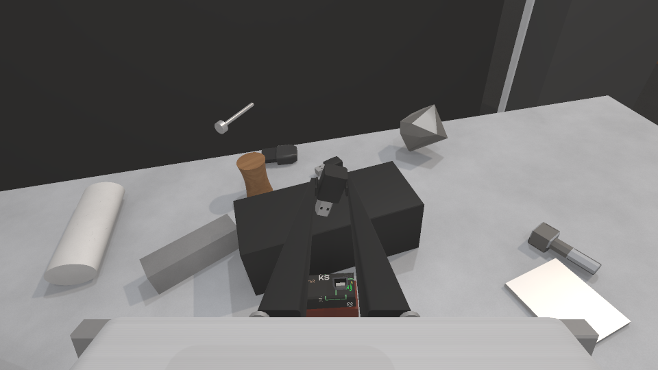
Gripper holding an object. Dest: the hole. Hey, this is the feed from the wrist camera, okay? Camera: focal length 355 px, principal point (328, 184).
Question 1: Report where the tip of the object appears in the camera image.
(322, 211)

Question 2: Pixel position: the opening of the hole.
(340, 283)

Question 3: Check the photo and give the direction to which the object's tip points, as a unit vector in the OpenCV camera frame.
[-0.26, 0.74, 0.62]

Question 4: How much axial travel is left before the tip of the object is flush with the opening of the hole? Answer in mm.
70.3 mm

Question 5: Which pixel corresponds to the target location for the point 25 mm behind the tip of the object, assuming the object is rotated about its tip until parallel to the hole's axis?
(317, 177)

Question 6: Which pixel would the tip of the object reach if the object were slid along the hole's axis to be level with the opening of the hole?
(331, 283)

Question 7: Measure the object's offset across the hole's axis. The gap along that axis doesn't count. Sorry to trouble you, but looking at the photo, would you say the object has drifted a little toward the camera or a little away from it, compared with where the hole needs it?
away

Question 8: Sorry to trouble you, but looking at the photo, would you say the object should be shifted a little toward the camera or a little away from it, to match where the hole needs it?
toward

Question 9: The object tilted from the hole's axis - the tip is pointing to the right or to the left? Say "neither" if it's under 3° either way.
Left

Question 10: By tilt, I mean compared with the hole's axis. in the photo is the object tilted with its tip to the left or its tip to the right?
left
